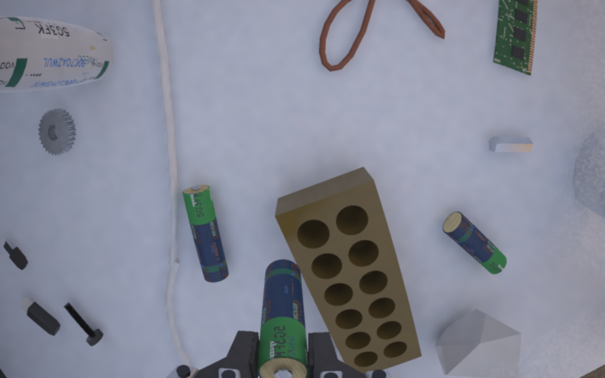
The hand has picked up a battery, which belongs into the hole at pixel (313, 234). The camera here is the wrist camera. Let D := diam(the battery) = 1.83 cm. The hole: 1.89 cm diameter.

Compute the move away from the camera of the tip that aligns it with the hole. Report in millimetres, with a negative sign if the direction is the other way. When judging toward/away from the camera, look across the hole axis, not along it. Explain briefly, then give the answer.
Tip at (283, 273), hole at (313, 234)
Gap along the axis ≈ 27.3 mm
Pushed straight in, it lands at (284, 248)
Its miss has a component of 13.7 px further from the camera
Scale that way ≈ 1.51 px/mm
Offset = 13.7 / 1.51 = 9.1 mm
Final answer: -9.1
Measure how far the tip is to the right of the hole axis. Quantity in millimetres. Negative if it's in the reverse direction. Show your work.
Tip at (283, 273), hole at (313, 234)
Gap along the axis ≈ 27.3 mm
Pushed straight in, it lands at (284, 248)
Its miss has a component of 28.8 px to the left
Scale that way ≈ 1.72 px/mm
Offset = 28.8 / 1.72 = 16.7 mm
Final answer: -16.7
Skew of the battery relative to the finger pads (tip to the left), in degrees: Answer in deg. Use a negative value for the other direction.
3
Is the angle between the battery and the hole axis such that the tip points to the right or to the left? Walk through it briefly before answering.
Tip at (283, 273)
50 mm back along its center line: (283, 343)
If it were straight, that would be at (278, 343)
The difference has a component of 4.7 px to the right
At about 2.6 px/mm, that's 4.7 / 2.6 = 1.8 mm
Its rear end leans asin(1.8 / 50) = 2° that way, so its tip points to the left
Final answer: left
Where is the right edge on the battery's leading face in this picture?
(300, 273)
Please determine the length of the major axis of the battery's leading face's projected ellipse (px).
35
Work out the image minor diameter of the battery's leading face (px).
29
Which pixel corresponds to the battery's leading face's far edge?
(283, 288)
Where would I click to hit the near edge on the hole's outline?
(313, 219)
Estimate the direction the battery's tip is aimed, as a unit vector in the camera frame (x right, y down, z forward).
[-0.05, -0.32, 0.95]
